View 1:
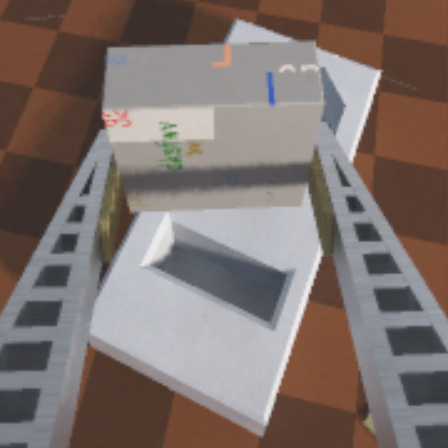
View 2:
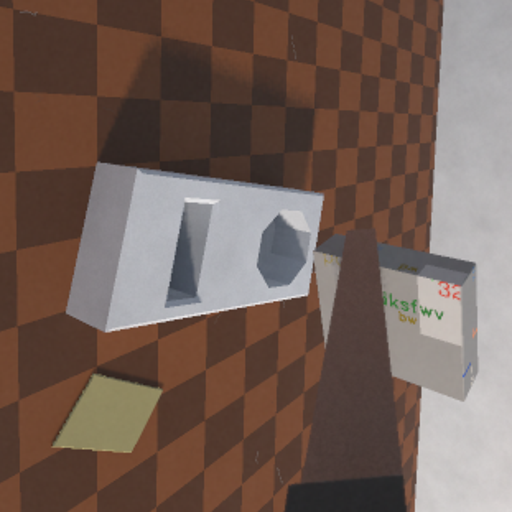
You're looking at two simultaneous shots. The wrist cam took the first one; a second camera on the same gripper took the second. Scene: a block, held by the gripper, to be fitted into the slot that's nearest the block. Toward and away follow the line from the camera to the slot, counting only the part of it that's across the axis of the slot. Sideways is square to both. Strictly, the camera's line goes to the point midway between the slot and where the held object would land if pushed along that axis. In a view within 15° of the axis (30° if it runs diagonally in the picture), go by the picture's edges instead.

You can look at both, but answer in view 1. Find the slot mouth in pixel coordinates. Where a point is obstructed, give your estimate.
(218, 267)
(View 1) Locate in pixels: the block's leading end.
(215, 181)
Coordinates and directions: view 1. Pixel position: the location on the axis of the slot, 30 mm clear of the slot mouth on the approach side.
(217, 236)
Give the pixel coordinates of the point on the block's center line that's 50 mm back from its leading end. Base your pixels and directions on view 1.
(212, 76)
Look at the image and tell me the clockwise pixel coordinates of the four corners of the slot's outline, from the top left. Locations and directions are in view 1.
(170, 217), (288, 272), (270, 321), (148, 262)
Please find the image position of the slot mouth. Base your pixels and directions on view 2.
(193, 251)
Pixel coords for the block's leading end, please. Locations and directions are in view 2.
(329, 292)
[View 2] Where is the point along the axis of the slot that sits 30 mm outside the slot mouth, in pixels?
(243, 265)
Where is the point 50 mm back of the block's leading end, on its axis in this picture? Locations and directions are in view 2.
(467, 332)
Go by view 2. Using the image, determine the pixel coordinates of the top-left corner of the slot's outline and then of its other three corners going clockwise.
(188, 202), (216, 204), (199, 298), (169, 302)
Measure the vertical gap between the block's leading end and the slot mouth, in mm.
73 mm
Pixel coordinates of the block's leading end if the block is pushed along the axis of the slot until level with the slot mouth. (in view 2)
(191, 252)
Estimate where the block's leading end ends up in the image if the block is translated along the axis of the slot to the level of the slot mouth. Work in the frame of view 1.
(217, 271)
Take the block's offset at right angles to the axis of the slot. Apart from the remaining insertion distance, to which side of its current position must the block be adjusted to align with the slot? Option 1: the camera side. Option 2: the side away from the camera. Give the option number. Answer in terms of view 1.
2
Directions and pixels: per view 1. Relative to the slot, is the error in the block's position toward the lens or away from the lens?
Toward the lens
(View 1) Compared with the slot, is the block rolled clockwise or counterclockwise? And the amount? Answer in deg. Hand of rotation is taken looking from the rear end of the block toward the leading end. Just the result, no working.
Counterclockwise, 25.7 deg
